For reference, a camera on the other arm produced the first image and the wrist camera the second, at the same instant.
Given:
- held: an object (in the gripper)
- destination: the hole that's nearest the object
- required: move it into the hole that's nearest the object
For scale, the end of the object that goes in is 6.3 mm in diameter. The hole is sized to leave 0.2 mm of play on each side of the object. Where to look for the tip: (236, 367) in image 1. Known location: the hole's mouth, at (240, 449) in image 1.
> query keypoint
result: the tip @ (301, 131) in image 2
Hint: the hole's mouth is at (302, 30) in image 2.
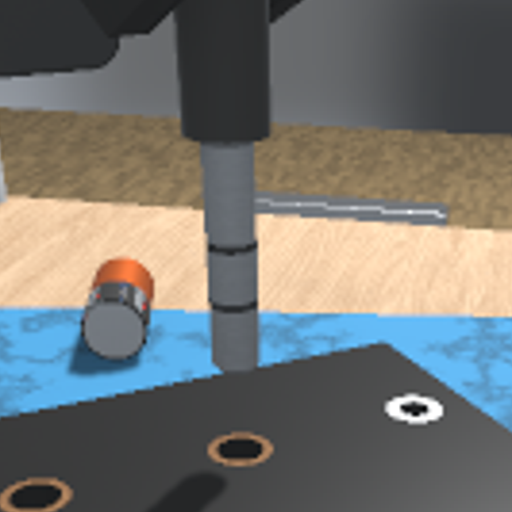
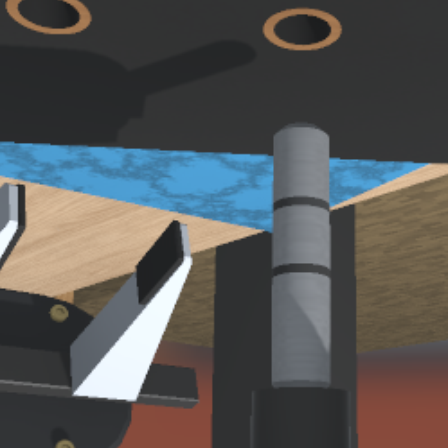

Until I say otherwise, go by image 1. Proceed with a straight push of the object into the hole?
Yes. It's lined up and straight, so slide it straight in.
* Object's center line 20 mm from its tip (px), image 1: (230, 218)
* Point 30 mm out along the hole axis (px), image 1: (232, 239)
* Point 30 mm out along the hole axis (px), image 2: (302, 278)
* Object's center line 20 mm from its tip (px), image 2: (301, 301)
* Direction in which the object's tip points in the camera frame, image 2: [0.00, -0.98, 0.20]
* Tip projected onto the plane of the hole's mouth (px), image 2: (301, 30)
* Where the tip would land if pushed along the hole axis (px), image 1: (239, 449)
